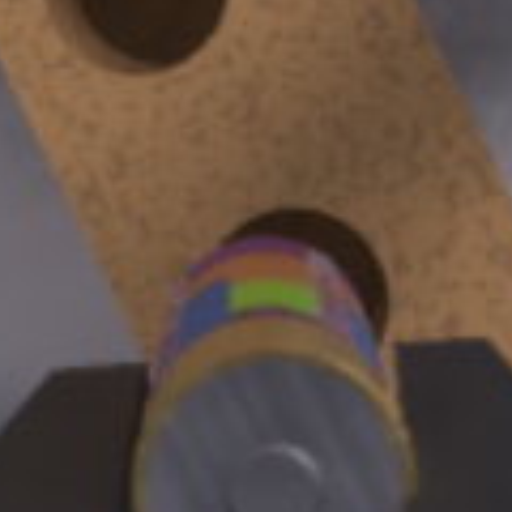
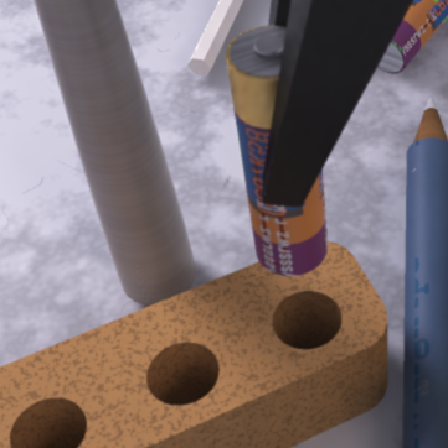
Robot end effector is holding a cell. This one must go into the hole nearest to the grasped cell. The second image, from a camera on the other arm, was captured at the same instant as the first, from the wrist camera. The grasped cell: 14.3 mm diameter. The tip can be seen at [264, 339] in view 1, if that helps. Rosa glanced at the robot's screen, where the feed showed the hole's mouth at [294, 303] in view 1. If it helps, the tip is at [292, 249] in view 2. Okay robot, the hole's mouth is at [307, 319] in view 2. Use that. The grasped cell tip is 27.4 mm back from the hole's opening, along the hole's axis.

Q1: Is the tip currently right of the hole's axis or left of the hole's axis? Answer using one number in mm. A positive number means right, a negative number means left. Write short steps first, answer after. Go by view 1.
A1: Tip at [264, 339], hole at [294, 303]
Gap along the axis ≈ 27.4 mm
Pushed straight in, it lands at [278, 288]
Its miss has a component of 16.7 px left
Scale that way ≈ 12.37 px/mm
Offset = 16.7 / 12.37 = 1.4 mm
So: -1.4
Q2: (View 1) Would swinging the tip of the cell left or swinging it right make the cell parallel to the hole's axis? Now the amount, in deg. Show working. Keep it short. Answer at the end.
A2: Tip at [264, 339]
50 mm back along its center line: [274, 490]
If it were straight, that would be at [225, 489]
The difference has a component of 48.8 px right
At about 19.91 px/mm, that's 48.8 / 19.91 = 2.5 mm
Its rear end leans asin(2.5 / 50) = 3° that way, so its tip points left
So: right, 3°
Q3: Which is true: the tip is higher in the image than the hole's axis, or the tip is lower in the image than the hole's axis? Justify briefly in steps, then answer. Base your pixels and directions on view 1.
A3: Tip at [264, 339], hole at [294, 303]
Gap along the axis ≈ 27.4 mm
Pushed straight in, it lands at [278, 288]
Its miss has a component of 15.5 px up in the image
Scale that way ≈ 12.51 px/mm
Offset = 15.5 / 12.51 = 1.2 mm
So: higher
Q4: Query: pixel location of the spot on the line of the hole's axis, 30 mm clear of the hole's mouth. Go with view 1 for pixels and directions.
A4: [282, 363]
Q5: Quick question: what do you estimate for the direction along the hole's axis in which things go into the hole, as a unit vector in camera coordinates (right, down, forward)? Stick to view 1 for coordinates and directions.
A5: [0.02, 0.06, 1.00]
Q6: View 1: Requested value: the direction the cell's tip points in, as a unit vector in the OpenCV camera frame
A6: [-0.03, 0.06, 1.00]
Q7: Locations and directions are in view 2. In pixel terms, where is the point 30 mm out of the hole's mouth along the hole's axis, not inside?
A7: [297, 235]
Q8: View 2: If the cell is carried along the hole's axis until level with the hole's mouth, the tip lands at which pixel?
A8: [301, 324]
